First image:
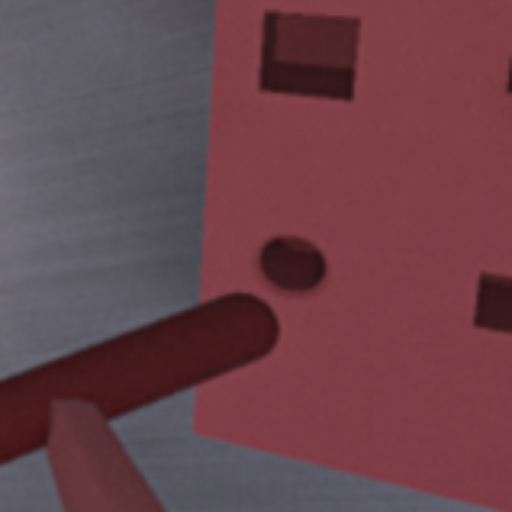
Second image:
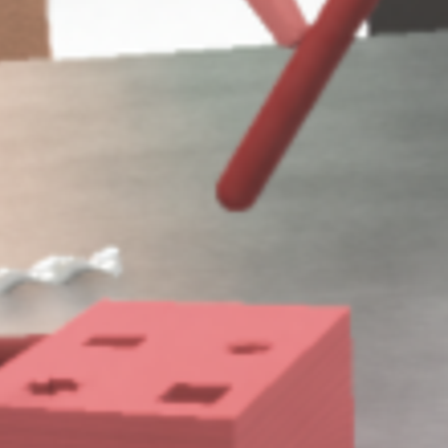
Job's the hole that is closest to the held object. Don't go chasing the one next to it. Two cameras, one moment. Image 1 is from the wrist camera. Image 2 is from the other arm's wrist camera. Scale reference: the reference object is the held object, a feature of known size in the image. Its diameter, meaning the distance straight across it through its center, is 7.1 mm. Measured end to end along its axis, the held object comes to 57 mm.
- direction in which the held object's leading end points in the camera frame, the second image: [-0.46, 0.77, 0.43]
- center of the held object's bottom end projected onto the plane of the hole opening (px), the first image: [299, 223]
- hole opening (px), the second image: [248, 346]
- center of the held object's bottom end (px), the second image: [226, 208]

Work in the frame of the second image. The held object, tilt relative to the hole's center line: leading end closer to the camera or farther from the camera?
farther
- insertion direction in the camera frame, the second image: [0.07, 0.95, 0.30]
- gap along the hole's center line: 0.025 m
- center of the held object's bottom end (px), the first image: [266, 317]
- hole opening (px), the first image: [291, 266]
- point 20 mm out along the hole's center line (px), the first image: [264, 344]

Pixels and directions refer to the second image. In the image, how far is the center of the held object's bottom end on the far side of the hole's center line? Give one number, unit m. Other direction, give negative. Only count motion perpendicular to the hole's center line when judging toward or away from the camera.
-0.005

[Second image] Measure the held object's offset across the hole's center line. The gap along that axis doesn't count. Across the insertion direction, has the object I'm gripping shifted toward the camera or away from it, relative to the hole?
It has shifted toward the camera.
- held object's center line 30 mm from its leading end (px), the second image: [322, 48]
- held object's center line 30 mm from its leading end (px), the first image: [32, 409]

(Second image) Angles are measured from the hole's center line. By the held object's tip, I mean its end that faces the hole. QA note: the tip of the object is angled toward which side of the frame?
Left
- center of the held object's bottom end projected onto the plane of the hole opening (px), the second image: [234, 356]
